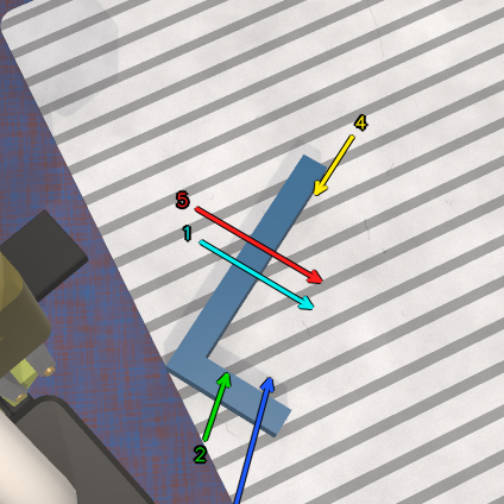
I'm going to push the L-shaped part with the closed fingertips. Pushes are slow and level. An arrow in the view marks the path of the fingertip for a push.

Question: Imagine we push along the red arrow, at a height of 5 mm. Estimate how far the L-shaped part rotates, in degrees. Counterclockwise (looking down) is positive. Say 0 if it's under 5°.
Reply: -38
